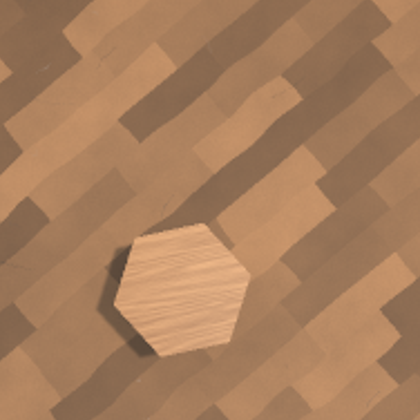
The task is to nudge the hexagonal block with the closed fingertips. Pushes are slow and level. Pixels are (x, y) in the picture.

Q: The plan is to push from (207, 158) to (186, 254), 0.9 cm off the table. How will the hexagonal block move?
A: It slides along with almost no turn.
